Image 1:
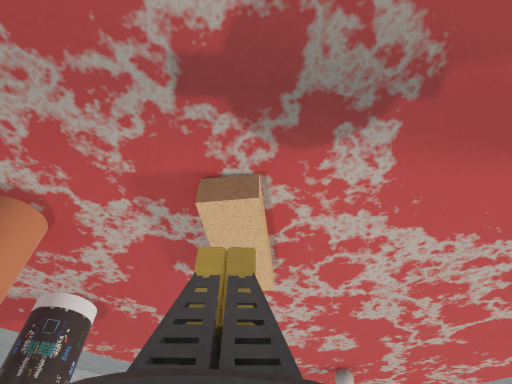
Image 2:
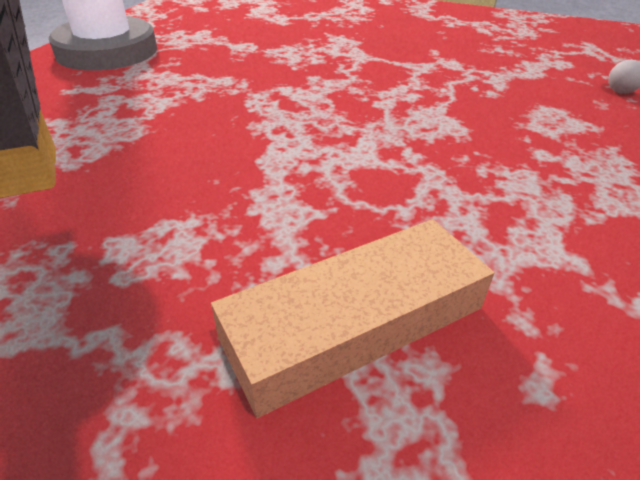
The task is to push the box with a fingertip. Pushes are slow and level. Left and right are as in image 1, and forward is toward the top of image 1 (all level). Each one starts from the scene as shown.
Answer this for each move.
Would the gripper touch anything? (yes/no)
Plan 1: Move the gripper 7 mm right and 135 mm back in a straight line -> no
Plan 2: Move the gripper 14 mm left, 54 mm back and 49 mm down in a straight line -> no
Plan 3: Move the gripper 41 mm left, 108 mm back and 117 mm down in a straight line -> yes
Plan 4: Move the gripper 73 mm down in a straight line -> no
